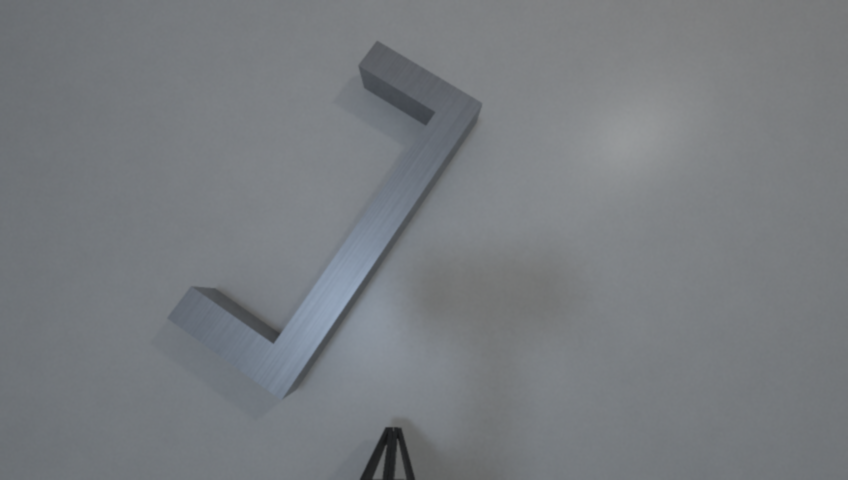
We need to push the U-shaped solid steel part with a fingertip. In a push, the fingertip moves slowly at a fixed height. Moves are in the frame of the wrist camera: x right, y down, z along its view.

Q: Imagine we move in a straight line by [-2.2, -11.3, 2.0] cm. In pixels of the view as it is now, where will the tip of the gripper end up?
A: [346, 150]

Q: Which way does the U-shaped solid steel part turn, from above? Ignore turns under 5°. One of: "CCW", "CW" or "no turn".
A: no turn
